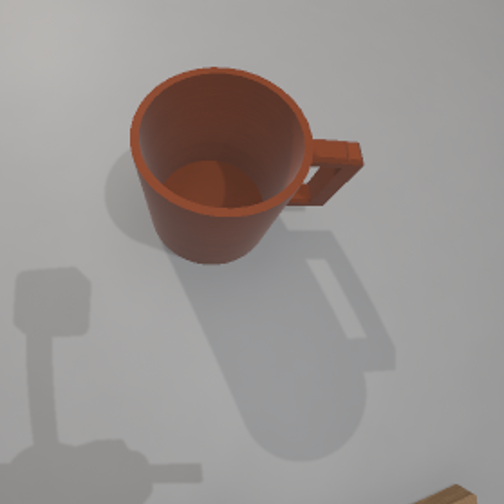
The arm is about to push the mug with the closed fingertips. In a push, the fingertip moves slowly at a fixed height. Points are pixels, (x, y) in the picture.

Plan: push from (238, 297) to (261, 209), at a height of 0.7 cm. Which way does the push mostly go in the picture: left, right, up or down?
up

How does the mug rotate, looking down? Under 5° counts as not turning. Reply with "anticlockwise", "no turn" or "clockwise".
anticlockwise
